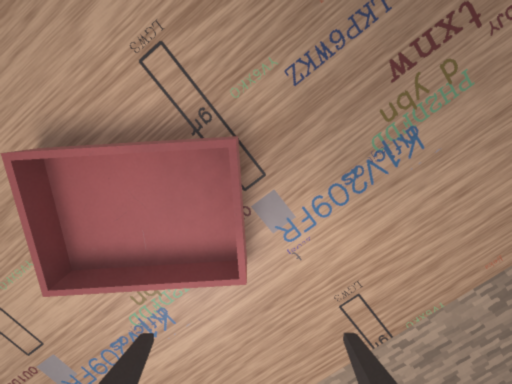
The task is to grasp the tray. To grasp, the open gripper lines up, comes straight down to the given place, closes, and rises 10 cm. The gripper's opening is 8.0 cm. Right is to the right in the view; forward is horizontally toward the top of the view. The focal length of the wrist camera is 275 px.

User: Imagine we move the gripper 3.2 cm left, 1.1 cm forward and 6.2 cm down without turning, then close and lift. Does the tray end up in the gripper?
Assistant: Yes

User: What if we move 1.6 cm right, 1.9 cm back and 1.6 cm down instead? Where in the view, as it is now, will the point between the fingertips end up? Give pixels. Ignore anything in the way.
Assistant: (281, 343)

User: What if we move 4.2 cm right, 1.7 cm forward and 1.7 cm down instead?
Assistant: (339, 276)
